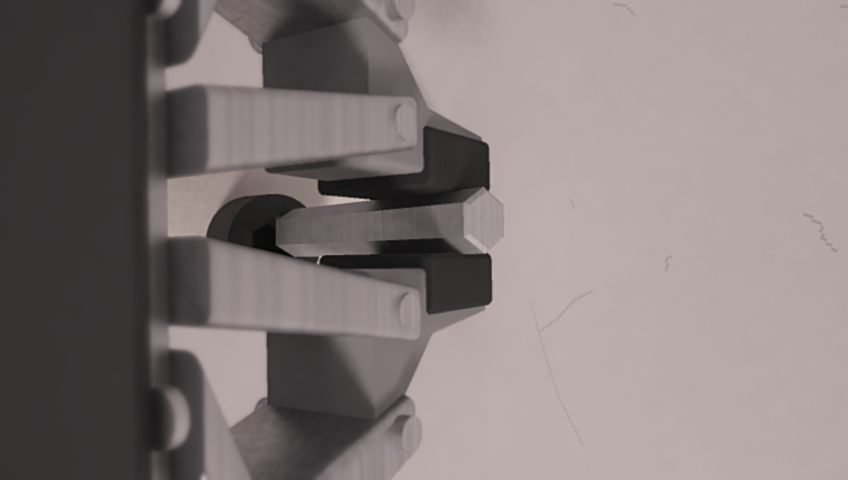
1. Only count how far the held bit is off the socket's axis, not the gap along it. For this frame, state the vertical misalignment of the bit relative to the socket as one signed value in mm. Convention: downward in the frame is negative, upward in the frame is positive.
+2.3 mm
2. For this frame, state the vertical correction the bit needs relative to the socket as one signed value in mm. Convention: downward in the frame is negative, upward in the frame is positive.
-2.3 mm
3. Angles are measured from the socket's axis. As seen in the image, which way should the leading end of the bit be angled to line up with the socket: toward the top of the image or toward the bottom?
top
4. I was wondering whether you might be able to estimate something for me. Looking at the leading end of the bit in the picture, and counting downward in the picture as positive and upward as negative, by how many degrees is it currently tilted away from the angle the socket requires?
+3°
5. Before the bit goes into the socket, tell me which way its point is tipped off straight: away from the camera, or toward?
Toward
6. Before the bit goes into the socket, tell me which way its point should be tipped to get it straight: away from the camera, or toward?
Away
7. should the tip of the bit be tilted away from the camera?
yes
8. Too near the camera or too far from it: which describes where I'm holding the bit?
Too far from it.
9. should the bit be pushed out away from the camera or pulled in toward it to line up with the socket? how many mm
pulled in toward the camera, 2.7 mm
